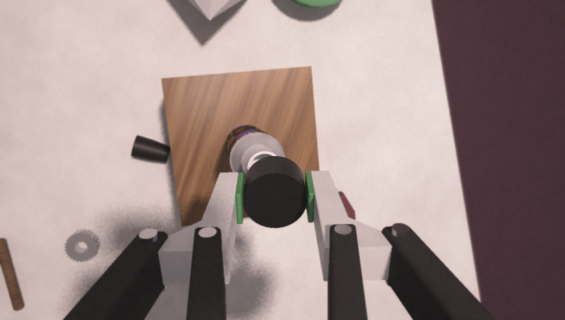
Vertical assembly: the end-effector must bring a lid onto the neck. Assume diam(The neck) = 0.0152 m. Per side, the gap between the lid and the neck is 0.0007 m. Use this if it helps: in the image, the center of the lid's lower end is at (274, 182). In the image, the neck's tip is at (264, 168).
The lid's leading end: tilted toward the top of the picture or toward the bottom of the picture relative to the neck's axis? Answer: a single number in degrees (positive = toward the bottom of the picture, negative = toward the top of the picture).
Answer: -17
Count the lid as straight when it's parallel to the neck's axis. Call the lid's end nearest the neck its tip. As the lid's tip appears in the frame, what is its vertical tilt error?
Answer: Tip tilted up
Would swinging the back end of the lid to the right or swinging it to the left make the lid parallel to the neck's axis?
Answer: Right
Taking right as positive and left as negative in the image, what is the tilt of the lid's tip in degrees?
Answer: 8°
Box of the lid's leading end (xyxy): [245, 155, 304, 207]
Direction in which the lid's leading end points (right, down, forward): [-0.03, -0.44, 0.90]
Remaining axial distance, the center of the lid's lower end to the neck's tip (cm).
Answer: Hard to tell from nearly end-on: roughly 1.6 to 3.4 cm. A look from the side would help.
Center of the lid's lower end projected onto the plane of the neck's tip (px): (264, 169)
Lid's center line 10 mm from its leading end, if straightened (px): (279, 188)
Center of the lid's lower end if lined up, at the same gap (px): (274, 180)
